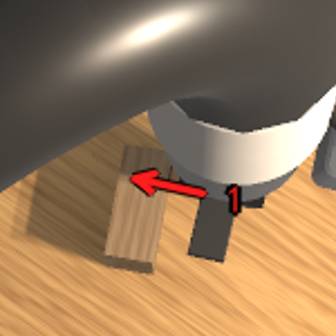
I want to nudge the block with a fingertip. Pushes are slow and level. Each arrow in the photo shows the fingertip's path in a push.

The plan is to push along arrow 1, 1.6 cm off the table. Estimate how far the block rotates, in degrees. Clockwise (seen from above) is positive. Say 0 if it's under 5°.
-39
